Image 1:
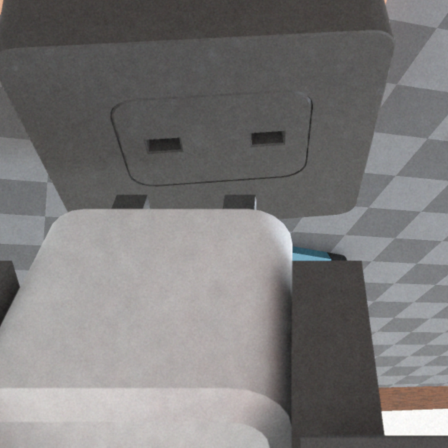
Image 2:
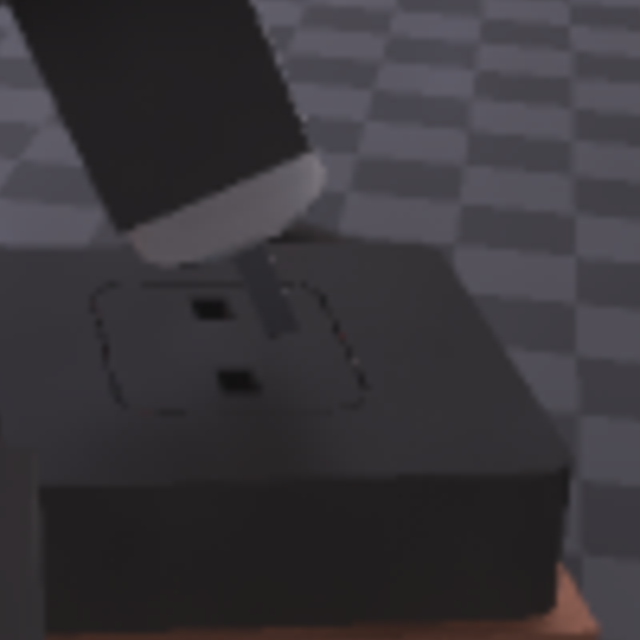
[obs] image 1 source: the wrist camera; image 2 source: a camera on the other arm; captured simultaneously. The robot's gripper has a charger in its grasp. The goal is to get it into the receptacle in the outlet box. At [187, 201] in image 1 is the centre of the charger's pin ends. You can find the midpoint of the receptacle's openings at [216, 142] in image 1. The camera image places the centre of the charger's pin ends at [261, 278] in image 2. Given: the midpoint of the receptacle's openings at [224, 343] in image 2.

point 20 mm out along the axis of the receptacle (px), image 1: [220, 225]
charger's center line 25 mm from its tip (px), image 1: [167, 284]
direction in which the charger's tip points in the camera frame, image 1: [0.00, -0.54, 0.84]
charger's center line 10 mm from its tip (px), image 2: [233, 215]
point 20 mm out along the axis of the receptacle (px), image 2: [232, 201]
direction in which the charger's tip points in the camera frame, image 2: [0.36, 0.80, 0.47]
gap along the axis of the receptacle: 12.1 mm
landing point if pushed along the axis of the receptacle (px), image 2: [255, 364]
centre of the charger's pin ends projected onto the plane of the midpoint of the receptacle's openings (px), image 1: [186, 152]
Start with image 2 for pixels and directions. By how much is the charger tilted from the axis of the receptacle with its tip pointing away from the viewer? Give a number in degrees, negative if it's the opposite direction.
12
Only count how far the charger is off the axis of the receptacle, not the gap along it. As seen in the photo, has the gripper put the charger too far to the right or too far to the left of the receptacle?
It has put it too far to the right.
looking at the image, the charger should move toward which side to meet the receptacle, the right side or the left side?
the left side
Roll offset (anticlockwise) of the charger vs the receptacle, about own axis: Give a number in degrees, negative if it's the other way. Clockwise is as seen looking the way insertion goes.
1
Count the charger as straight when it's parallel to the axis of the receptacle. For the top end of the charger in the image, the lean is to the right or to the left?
left
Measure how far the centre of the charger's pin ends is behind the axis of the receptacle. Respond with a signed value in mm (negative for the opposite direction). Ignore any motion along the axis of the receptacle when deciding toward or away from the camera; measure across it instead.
-6.0
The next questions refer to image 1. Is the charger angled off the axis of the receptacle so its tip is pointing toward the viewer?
no
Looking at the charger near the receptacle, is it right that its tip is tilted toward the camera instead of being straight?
No
